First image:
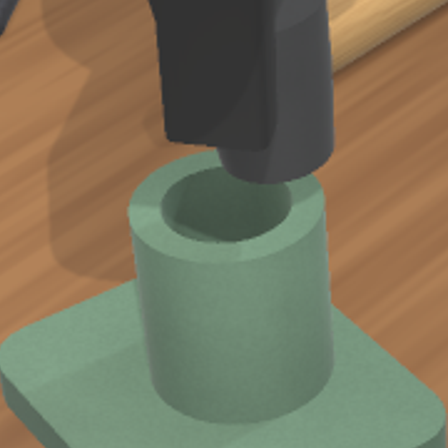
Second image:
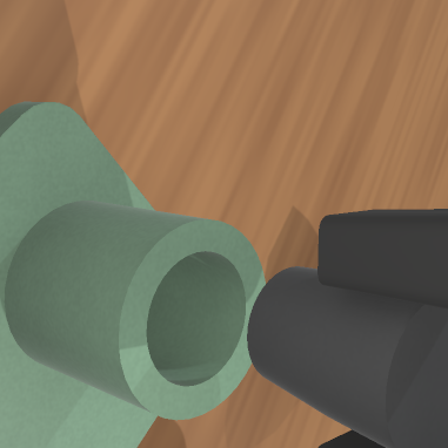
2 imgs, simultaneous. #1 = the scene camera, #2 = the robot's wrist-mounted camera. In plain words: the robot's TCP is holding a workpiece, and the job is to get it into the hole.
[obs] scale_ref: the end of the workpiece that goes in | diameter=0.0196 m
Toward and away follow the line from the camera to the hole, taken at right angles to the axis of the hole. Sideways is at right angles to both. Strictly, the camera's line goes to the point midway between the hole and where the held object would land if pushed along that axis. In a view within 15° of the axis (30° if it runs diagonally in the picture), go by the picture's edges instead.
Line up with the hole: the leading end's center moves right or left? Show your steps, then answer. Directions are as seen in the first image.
Leading end at (276, 148), hole at (226, 203)
Gap along the axis ≈ 10.7 mm
Pushed straight in, it lands at (281, 207)
Its miss has a component of 54.5 px right
Scale that way ≈ 6.64 px/mm
Offset = 54.5 / 6.64 = 8.2 mm
Final answer: left
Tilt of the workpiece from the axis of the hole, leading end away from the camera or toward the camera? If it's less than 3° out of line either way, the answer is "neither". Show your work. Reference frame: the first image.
If it were straight, the workpiece would be seen about 56° from end-on
It's seen about 54° from end-on
Its tail end leans 56 - 54 = 2° toward the camera, so its leading end points away from the camera
Final answer: neither
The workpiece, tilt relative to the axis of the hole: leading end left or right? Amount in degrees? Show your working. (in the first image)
Leading end at (276, 148)
10 mm back along its center line: (267, 92)
If it were straight, that would be at (272, 91)
The difference has a component of 4.9 px left
At about 6.94 px/mm, that's 4.9 / 6.94 = 0.7 mm
Its tail end leans asin(0.7 / 10) = 4° that way, so its leading end points right
Final answer: 4° right
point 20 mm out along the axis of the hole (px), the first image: (215, 91)
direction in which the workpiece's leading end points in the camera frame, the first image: [0.09, 0.75, 0.65]
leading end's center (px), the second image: (289, 323)
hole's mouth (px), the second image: (199, 318)
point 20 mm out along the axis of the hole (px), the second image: (299, 347)
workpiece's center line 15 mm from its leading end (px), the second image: (368, 351)
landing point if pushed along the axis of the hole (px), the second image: (239, 310)
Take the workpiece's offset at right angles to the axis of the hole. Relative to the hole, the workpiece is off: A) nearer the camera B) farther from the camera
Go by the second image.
B
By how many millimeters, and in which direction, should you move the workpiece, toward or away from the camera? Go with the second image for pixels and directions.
8.1 mm toward the camera
